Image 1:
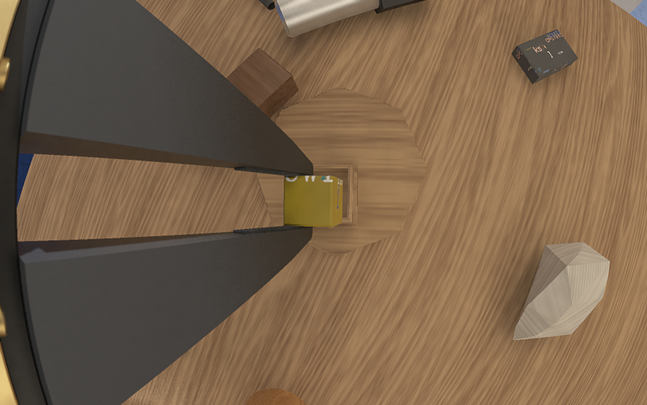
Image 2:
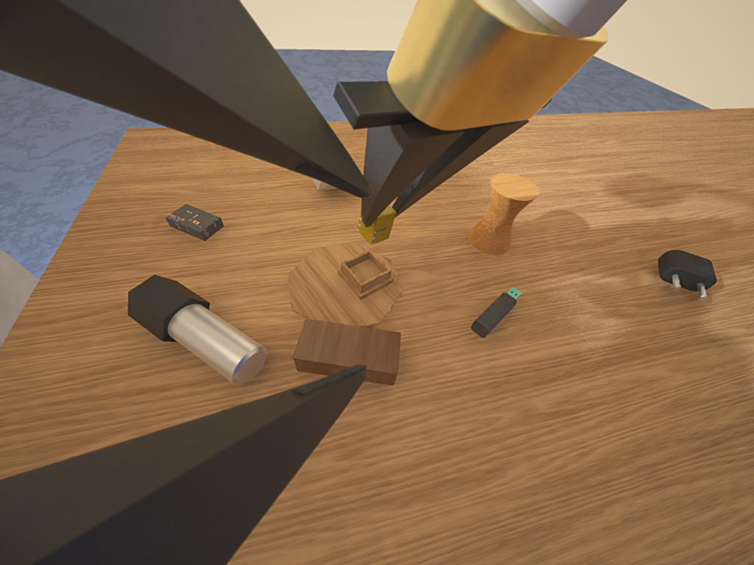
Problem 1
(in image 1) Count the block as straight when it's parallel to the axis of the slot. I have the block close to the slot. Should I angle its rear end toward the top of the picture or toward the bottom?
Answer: Top

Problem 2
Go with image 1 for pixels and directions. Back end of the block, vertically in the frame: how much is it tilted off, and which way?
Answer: 6°, down

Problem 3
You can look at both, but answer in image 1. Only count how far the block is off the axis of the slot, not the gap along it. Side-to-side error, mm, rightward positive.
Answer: 3 mm

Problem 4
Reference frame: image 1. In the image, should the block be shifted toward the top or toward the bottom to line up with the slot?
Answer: Toward the top

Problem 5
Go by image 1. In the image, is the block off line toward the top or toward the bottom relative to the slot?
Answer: Toward the bottom

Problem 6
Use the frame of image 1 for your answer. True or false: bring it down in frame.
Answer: False

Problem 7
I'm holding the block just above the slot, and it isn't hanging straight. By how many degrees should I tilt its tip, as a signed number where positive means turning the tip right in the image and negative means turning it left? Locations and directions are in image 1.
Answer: -3°

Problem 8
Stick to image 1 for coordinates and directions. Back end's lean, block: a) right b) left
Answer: b

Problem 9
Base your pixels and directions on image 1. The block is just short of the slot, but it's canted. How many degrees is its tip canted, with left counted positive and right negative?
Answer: -3°
